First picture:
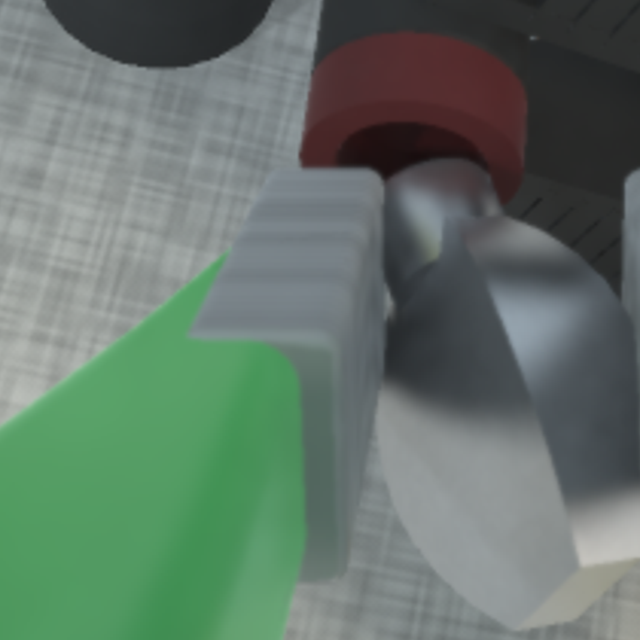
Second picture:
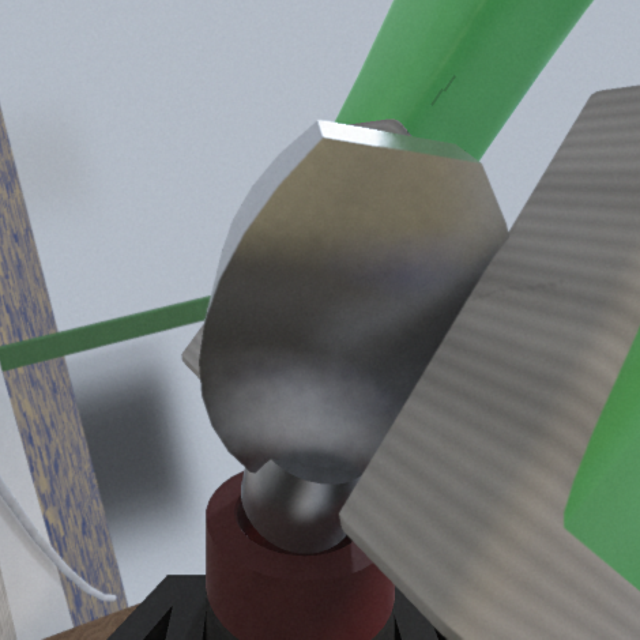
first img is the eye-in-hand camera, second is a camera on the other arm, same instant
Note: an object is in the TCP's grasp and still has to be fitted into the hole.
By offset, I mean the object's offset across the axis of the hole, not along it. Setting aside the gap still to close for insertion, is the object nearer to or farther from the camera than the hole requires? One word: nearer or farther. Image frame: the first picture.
farther
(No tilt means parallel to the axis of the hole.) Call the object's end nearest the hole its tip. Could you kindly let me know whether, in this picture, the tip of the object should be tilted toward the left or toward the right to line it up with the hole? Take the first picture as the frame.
The tip should be tilted toward the right.
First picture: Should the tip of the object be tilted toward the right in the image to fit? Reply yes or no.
yes
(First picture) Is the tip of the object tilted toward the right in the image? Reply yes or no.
no
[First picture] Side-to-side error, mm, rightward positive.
1 mm
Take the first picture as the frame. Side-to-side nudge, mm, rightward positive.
-1 mm
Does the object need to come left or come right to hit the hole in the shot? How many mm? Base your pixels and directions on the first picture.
Left, 1 mm
